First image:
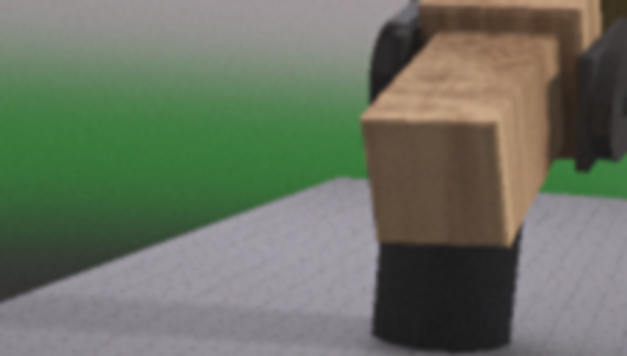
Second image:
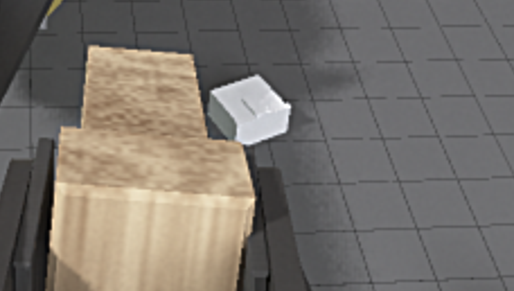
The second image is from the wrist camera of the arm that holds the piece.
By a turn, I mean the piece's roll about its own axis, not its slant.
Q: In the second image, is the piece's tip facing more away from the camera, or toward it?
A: Away
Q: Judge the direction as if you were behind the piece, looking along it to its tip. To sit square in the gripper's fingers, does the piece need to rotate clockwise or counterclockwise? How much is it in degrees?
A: Counterclockwise, 4 degrees
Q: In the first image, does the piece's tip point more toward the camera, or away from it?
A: Toward
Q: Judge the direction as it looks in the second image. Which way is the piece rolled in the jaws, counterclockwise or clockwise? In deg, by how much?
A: Clockwise, 4 degrees
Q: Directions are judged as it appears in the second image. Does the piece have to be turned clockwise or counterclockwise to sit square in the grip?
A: Counterclockwise
